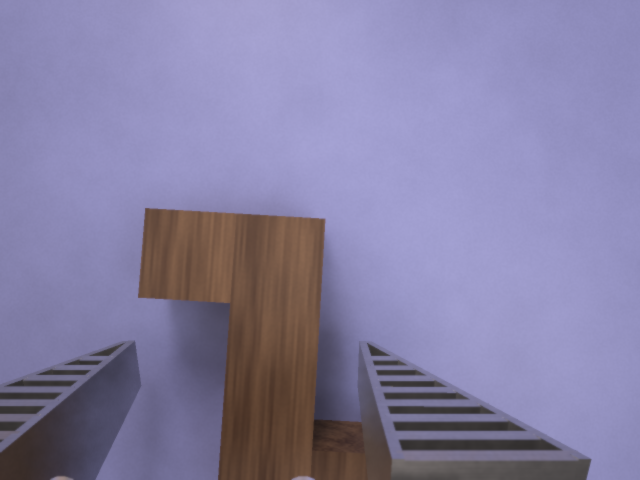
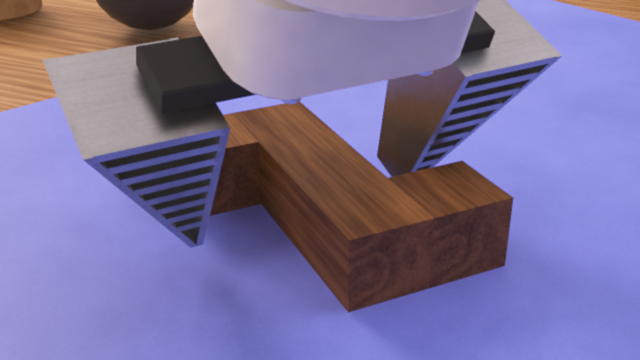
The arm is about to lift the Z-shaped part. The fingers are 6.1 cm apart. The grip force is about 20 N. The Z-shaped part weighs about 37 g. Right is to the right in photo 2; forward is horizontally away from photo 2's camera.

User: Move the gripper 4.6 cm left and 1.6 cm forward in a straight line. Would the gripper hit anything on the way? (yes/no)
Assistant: yes
